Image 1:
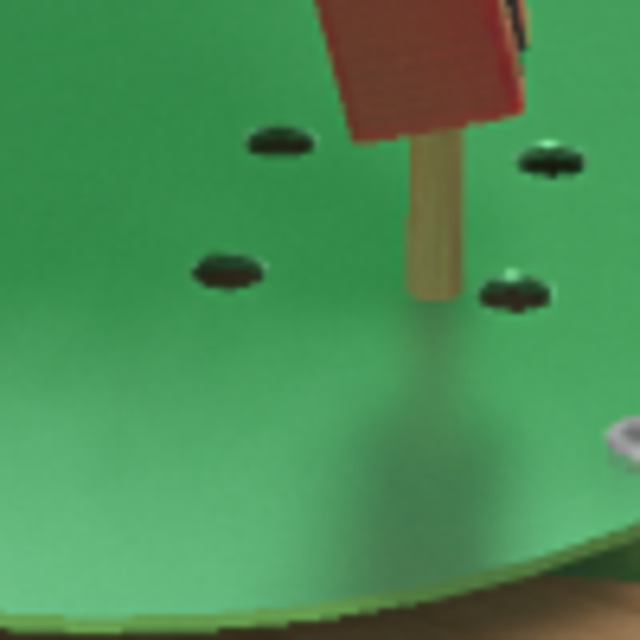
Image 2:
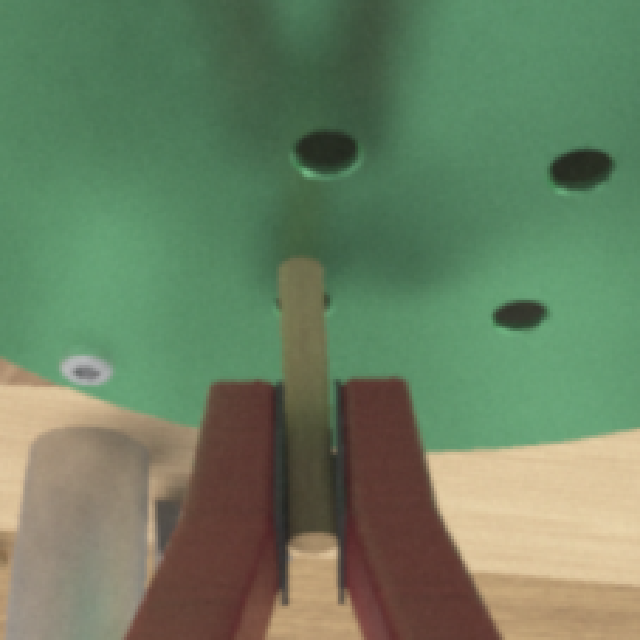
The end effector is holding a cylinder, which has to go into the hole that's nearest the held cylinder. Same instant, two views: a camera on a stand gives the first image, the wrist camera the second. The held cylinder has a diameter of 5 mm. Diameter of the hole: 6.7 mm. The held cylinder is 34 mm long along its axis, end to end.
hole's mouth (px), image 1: (514, 292)
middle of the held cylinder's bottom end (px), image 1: (435, 289)
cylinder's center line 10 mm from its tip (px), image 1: (436, 189)
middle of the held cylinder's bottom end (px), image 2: (300, 270)
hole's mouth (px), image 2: (303, 305)
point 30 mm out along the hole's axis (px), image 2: (303, 533)
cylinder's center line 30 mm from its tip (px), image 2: (312, 506)
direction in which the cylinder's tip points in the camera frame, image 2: [-0.05, -0.89, 0.46]
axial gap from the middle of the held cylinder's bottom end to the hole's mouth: 0 mm
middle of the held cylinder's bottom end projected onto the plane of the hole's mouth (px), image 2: (300, 269)
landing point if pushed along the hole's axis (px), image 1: (435, 291)

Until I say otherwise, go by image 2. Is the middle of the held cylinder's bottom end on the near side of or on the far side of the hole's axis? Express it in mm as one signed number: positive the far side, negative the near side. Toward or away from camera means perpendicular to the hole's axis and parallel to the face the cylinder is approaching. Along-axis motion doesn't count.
-7

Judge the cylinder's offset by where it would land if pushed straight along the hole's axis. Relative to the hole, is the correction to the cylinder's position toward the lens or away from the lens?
Away from the lens

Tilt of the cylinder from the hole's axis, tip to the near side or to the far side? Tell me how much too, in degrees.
0°

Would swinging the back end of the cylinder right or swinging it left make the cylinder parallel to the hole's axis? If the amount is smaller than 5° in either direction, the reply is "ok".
ok

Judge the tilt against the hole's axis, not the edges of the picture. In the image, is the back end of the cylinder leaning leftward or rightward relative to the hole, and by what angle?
Rightward, 2°

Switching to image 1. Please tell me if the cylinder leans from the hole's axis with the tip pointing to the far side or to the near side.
near side

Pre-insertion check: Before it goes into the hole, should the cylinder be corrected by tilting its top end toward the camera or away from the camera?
Its top end should be tilted 2° toward the camera.
